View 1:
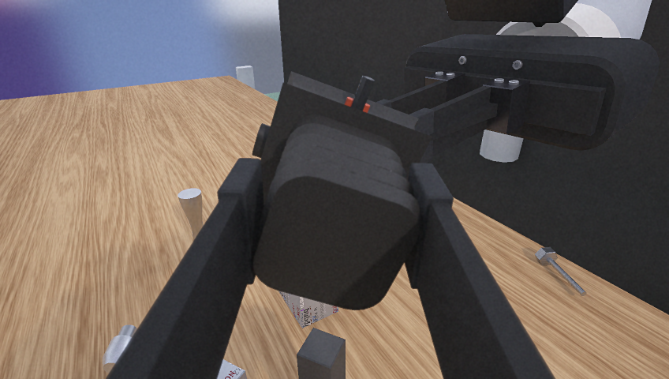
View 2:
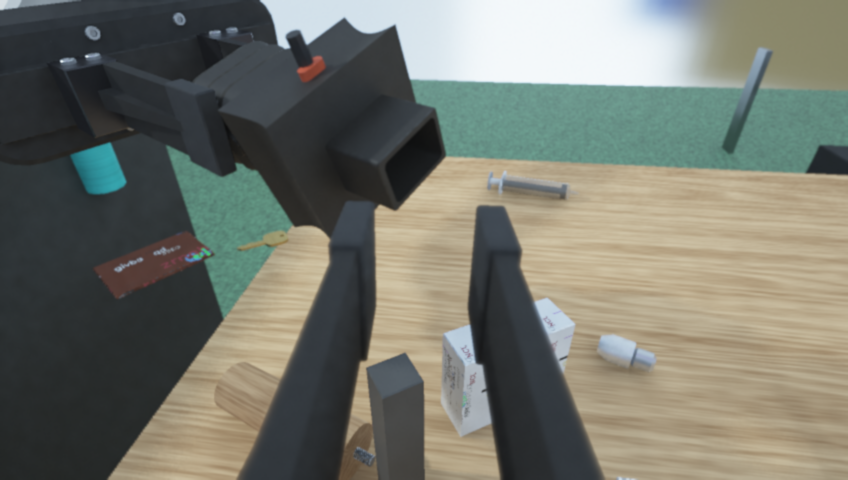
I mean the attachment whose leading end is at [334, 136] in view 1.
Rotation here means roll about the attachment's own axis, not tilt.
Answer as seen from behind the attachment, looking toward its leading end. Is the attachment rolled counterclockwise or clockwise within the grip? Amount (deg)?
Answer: 18.2° clockwise
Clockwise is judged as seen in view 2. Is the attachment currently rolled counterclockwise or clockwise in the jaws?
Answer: Counterclockwise
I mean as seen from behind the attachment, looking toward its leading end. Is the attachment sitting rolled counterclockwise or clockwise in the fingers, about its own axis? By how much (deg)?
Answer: 18.2° clockwise
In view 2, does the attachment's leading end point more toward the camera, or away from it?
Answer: Toward
